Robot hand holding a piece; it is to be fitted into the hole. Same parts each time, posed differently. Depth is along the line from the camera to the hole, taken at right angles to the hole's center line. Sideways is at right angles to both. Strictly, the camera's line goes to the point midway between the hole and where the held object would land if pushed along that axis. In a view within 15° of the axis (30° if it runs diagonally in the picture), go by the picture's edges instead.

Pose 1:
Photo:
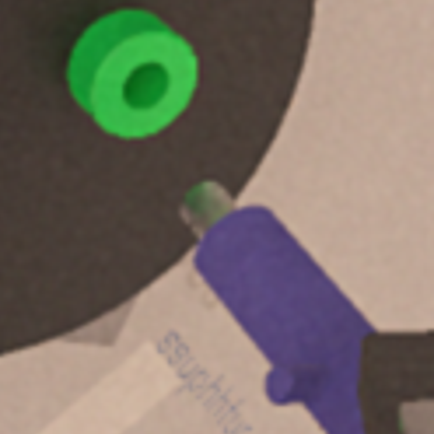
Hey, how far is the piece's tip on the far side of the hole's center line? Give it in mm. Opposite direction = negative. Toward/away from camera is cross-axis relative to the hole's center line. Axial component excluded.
8.1
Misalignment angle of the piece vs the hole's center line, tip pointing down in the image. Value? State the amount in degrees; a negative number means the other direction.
-4.8
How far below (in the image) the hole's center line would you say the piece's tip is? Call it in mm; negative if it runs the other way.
5.2
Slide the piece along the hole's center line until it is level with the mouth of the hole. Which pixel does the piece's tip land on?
(151, 150)

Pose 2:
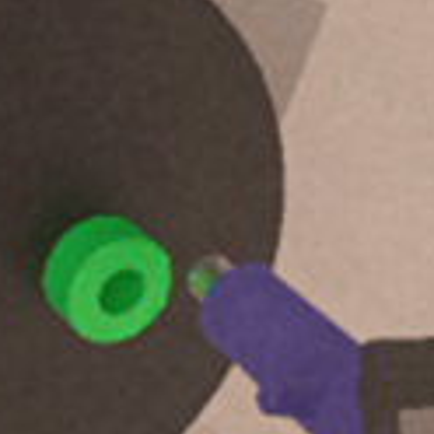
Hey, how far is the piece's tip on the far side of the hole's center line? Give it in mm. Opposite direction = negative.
6.4
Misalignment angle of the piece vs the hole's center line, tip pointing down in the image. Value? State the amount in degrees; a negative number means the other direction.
-2.7
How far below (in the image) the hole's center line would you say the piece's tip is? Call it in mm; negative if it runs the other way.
-8.5
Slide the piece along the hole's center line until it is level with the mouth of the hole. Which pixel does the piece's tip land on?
(195, 265)

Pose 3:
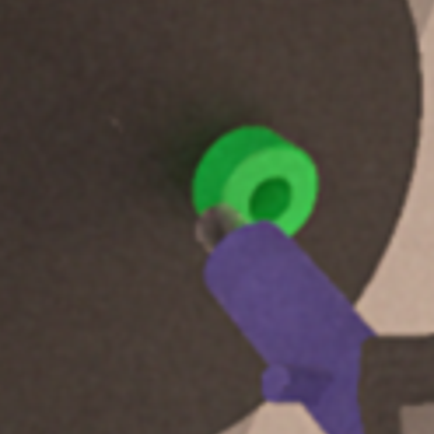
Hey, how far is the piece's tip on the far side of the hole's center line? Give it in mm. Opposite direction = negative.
-5.5
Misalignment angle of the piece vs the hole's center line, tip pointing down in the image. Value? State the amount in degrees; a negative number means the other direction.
-8.0
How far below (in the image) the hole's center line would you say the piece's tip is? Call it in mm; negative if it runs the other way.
6.4
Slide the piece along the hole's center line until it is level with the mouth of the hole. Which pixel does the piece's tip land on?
(212, 219)

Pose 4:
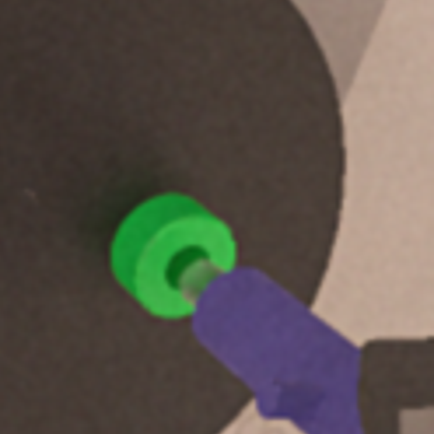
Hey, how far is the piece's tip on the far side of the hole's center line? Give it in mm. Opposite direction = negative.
0.3
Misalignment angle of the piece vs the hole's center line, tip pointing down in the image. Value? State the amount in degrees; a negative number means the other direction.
0.6
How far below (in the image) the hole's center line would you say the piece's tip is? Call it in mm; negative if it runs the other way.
0.2
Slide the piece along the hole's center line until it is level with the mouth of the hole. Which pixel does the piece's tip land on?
(187, 270)

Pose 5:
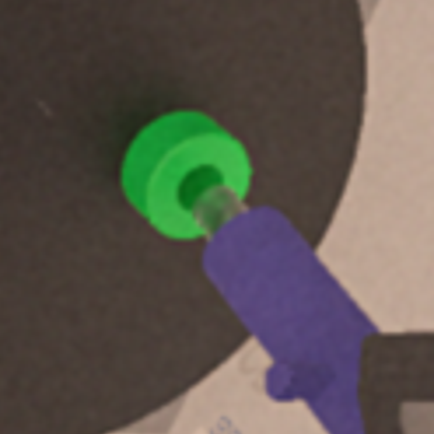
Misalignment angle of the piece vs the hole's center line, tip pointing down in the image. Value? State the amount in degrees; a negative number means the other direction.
-6.9
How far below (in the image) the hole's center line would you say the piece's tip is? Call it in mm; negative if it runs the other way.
0.3
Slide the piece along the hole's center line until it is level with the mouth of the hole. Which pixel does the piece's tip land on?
(199, 191)

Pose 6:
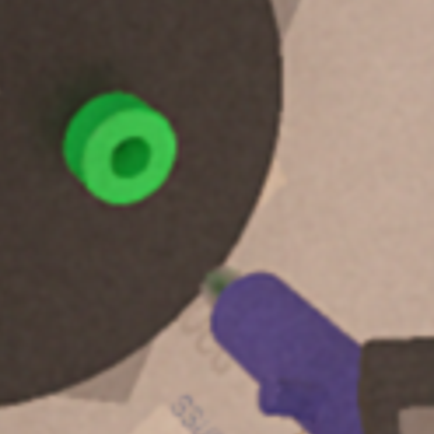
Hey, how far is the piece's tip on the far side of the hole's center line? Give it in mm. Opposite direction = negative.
4.7
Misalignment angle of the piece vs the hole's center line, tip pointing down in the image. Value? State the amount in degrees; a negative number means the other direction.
0.2
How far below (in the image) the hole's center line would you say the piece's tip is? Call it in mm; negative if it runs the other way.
4.5
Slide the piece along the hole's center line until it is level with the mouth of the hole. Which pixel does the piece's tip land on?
(128, 199)
